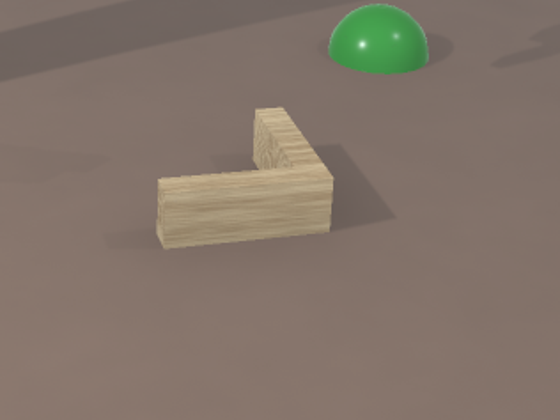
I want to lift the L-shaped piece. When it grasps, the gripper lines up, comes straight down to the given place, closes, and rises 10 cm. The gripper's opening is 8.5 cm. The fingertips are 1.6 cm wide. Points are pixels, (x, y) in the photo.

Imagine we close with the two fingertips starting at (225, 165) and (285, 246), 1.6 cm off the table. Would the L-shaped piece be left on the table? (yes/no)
no
